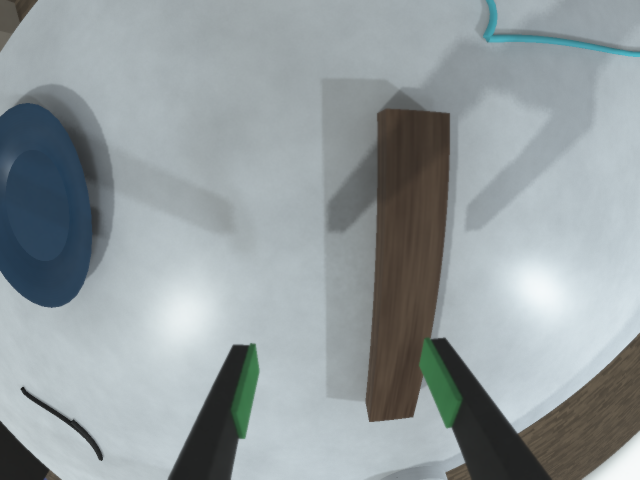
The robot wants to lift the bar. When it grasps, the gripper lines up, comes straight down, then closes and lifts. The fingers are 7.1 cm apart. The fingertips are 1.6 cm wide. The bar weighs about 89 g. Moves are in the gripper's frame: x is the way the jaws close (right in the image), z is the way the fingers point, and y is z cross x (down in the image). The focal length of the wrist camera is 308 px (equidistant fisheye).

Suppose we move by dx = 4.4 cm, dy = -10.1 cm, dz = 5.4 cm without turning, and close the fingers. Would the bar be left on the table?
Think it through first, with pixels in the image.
Open fingertips: [351, 115] and [477, 124]
Their height above the table: 1.2 cm
Way in: clear.
The fingers overlap it by 1.0 cm from their tips.
Width at the pads: 3.3 cm
Once gripped, the pads press on it head-on.
Weight: about 89 g
Center of mass: [404, 293], 9.8 cm horizontally from the middle of where it's gripped
The pads can hold that.
Answer: No.

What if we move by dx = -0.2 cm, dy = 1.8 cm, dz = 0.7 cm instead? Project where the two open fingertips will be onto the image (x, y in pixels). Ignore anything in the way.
[260, 376] and [407, 372]

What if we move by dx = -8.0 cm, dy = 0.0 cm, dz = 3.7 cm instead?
[138, 308] and [252, 314]
